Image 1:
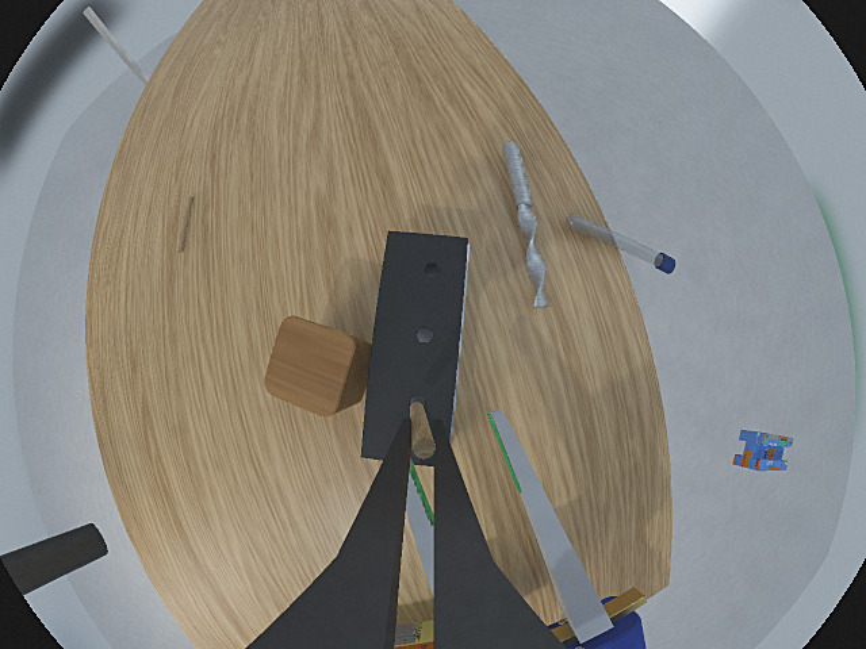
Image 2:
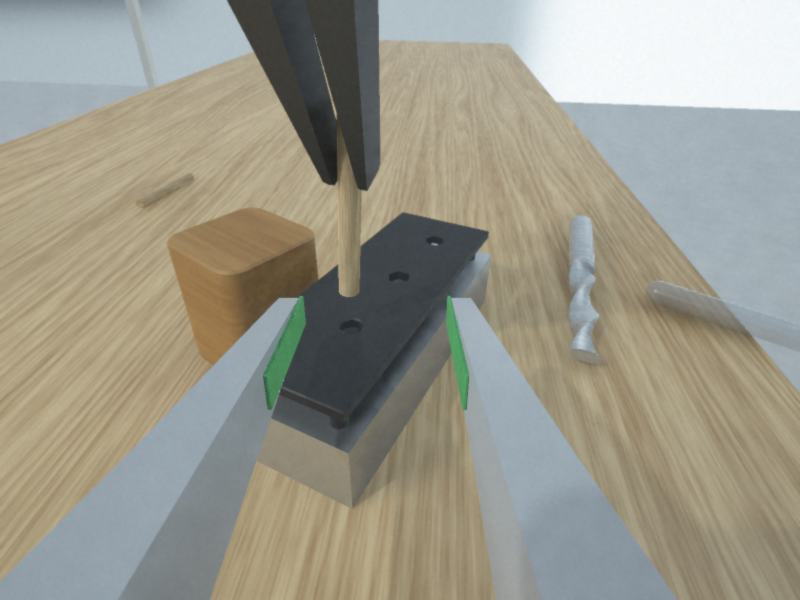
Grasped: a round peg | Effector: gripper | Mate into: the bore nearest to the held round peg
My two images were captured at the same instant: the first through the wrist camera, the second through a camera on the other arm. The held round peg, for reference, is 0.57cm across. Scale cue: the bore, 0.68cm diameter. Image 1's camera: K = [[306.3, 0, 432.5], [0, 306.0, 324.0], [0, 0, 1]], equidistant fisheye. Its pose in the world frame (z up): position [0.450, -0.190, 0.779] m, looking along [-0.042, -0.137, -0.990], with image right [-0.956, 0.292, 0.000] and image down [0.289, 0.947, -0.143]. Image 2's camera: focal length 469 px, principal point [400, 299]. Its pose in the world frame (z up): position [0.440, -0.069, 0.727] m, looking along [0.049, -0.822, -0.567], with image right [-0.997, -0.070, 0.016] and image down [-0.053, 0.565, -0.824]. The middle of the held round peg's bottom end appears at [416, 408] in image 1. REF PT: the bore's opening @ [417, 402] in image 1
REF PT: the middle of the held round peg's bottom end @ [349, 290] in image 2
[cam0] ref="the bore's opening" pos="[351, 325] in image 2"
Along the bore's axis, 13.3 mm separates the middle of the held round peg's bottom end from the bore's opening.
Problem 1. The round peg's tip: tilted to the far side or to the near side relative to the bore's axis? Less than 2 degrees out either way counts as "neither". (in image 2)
Far side
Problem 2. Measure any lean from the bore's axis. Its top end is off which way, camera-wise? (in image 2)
Toward the camera.
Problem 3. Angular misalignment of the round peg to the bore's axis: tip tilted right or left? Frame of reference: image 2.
Left
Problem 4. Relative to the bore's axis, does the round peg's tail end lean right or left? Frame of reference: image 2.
Right
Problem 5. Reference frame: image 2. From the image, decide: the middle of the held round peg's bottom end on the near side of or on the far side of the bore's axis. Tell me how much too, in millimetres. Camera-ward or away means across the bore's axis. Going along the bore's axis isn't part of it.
1.1 mm to the near side
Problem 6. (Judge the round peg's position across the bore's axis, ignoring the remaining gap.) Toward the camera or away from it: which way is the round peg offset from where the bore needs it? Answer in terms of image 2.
Toward
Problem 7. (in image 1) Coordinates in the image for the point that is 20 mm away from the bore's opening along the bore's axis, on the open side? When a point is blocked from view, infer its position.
[414, 408]
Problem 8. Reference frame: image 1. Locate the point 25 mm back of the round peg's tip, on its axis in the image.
[419, 423]
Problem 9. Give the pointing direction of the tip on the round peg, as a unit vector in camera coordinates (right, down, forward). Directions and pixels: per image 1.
[-0.09, 0.08, 0.99]
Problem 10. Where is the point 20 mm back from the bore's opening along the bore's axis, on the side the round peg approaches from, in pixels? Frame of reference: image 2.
[348, 267]
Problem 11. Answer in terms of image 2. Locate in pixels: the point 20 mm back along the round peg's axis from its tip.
[349, 228]
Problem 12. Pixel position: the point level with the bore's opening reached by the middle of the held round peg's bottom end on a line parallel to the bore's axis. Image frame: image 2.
[351, 328]
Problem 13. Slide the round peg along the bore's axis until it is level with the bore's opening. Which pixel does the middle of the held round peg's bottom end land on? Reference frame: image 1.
[418, 404]
